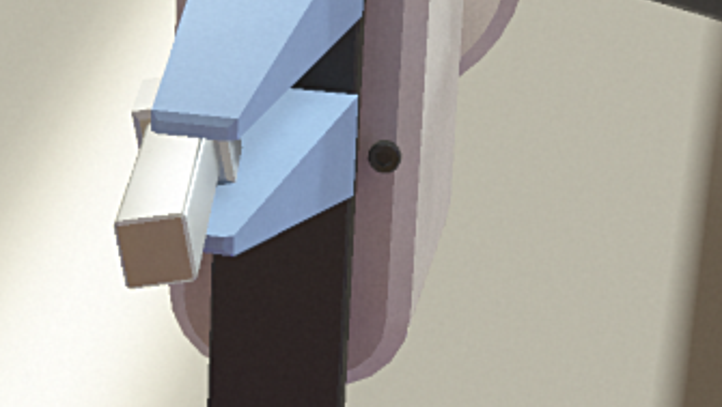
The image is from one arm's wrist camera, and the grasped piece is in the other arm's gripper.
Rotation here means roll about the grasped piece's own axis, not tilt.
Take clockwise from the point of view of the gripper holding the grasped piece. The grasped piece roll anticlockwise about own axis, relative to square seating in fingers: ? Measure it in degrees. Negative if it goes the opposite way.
-12
